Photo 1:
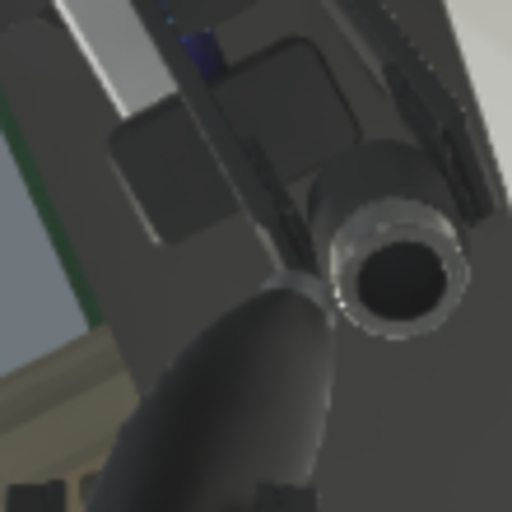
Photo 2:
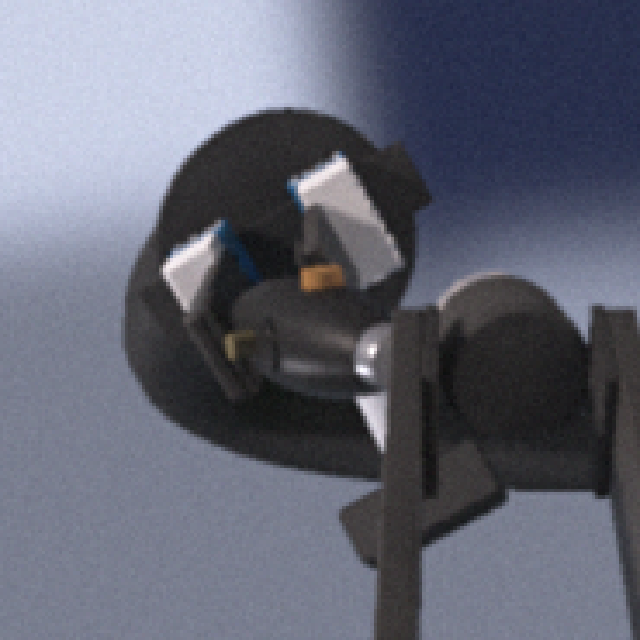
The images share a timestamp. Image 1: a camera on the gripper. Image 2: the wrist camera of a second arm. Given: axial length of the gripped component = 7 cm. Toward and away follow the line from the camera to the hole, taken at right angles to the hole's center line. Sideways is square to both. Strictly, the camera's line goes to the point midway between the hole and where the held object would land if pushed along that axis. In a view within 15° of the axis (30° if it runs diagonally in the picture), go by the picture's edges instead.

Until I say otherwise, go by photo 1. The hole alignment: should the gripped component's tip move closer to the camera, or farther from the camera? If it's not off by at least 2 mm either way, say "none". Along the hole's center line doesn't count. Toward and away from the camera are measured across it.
farther
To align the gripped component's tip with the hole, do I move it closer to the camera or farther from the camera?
farther
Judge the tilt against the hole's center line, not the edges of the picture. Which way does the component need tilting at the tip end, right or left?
Left
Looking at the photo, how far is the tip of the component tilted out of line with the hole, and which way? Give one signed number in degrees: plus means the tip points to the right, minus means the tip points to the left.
21°
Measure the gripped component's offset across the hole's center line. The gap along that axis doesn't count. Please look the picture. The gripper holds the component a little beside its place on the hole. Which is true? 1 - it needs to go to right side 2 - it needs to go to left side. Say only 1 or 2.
1
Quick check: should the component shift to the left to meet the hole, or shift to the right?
It should shift to the right.
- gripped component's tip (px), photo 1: x=299, y=304
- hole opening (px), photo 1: x=402, y=281
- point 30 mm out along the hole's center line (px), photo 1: x=439, y=404
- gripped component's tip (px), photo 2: x=400, y=360
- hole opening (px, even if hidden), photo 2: x=488, y=327
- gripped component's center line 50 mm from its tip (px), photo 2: x=289, y=329
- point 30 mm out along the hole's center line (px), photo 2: x=456, y=278
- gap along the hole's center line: 7 mm
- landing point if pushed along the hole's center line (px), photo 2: x=406, y=374
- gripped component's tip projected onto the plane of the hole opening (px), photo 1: x=294, y=277
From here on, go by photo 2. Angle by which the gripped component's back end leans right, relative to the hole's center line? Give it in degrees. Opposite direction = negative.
-22
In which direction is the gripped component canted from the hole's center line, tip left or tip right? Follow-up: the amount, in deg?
right, 22°
